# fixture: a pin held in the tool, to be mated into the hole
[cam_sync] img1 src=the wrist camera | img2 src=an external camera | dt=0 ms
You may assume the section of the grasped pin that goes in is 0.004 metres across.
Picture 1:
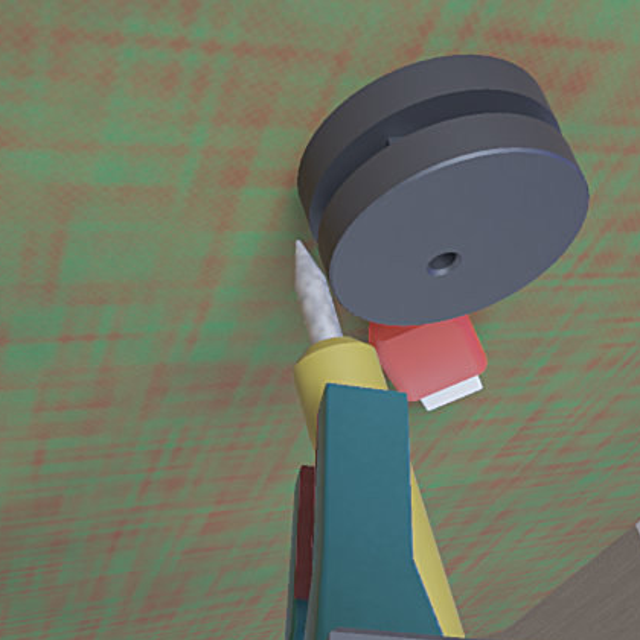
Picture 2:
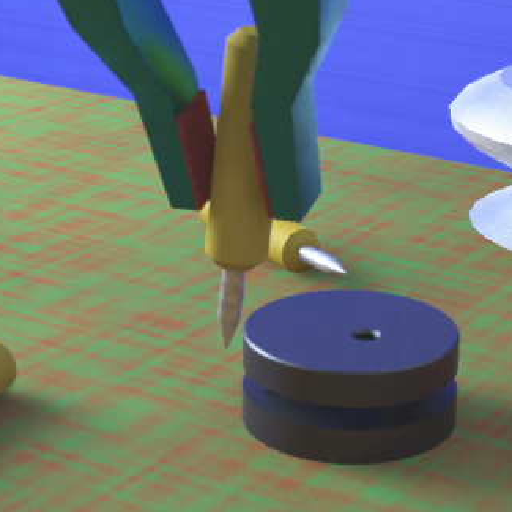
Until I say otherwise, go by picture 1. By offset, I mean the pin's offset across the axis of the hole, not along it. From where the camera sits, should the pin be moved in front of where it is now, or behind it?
behind
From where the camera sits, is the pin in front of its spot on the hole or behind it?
in front
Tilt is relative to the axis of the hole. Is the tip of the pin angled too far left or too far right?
Too far right
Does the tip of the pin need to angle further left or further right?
Further left
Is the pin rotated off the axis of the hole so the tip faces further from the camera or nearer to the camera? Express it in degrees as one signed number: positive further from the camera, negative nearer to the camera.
-6
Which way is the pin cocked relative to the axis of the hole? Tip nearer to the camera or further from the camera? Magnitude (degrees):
6° nearer
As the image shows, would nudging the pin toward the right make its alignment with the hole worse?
No
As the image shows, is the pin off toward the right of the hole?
No
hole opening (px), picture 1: (443, 263)
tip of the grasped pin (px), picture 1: (297, 241)
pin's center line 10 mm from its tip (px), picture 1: (317, 309)
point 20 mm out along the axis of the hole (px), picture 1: (488, 374)
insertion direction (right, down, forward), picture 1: [-0.30, -0.87, 0.40]
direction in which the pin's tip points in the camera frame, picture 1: [-0.28, -0.91, 0.30]
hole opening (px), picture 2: (365, 334)
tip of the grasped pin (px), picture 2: (226, 347)
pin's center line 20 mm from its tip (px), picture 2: (237, 240)
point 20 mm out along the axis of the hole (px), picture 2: (368, 232)
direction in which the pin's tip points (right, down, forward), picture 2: [-0.12, 0.94, 0.32]
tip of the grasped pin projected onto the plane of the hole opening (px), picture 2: (225, 373)
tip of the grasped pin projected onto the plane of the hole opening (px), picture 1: (288, 213)
